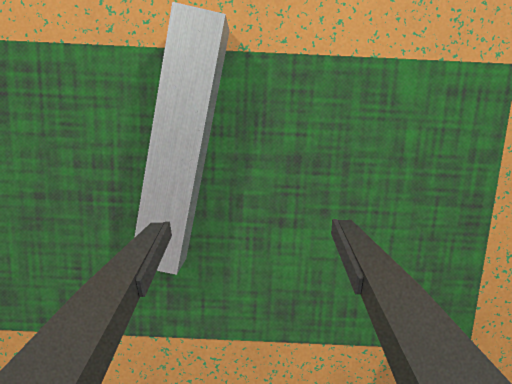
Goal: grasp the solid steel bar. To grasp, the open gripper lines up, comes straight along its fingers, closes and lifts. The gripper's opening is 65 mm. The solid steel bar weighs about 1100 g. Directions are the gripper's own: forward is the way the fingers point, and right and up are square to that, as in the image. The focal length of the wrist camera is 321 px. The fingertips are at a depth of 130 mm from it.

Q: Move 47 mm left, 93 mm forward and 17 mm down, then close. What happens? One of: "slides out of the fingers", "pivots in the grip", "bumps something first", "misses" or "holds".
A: pivots in the grip

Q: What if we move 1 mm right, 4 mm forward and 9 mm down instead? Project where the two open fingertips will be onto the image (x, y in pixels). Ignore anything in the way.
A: [179, 241] and [330, 239]

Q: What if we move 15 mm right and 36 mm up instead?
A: [200, 142] and [381, 139]

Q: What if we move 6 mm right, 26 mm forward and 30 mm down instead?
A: [202, 253] and [328, 251]

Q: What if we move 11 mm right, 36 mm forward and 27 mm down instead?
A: [212, 236] and [332, 235]

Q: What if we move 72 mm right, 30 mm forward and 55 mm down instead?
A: [323, 282] and [439, 281]

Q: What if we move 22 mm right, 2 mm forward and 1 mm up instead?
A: [224, 222] and [383, 219]

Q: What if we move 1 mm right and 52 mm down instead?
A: [186, 322] and [324, 321]

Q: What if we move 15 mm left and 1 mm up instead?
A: [134, 226] and [295, 223]
